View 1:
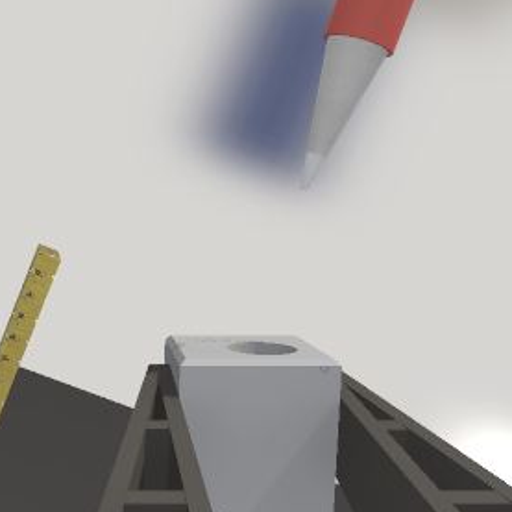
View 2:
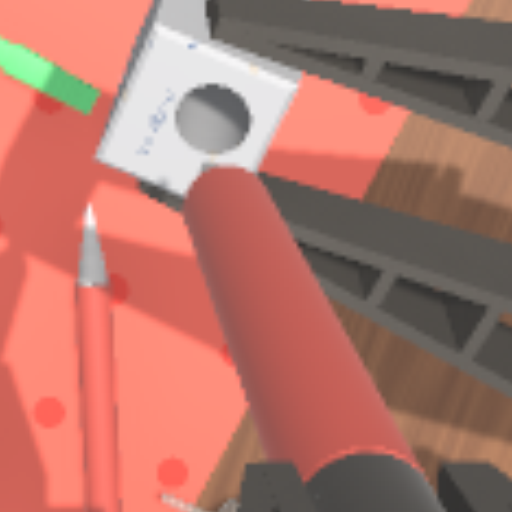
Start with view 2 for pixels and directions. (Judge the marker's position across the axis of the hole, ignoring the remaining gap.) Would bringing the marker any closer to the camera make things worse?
Yes
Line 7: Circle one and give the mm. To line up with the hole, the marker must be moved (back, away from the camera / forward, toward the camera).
Back, away from the camera, 6.8 mm
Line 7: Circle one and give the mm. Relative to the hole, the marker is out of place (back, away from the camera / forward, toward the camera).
Forward, toward the camera, 6.8 mm
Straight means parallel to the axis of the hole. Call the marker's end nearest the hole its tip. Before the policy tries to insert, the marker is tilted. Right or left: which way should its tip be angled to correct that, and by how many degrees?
Right, 9 degrees
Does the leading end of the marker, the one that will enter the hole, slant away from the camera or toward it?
away
